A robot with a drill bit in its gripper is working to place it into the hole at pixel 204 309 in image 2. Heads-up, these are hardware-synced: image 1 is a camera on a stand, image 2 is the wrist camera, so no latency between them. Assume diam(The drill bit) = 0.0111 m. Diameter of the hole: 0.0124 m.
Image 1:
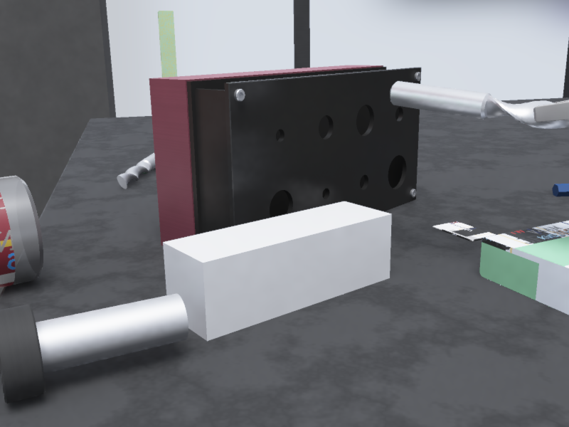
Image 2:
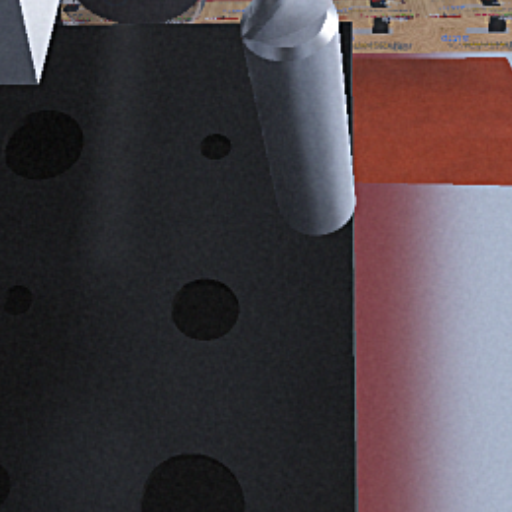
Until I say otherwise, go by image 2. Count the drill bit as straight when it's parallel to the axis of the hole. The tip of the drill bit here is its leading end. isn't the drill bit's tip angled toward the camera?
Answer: no
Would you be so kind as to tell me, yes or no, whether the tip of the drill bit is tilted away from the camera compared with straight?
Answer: Yes
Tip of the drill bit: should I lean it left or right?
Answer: Left.
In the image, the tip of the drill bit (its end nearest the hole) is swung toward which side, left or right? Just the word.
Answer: right
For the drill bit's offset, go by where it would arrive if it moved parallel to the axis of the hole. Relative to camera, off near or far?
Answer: Near
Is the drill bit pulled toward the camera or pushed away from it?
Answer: pulled
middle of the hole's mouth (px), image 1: (326, 127)
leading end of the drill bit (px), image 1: (394, 92)
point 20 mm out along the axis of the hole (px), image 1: (357, 130)
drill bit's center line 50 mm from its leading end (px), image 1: (498, 108)
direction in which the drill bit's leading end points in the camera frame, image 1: [-0.76, -0.24, 0.60]
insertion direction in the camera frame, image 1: [-0.74, -0.17, 0.65]
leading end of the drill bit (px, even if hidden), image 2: (316, 205)
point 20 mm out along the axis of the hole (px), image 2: (197, 258)
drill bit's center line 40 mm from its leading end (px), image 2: (291, 46)
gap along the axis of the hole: 40.1 mm
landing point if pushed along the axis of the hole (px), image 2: (312, 318)
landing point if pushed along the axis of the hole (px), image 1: (327, 89)
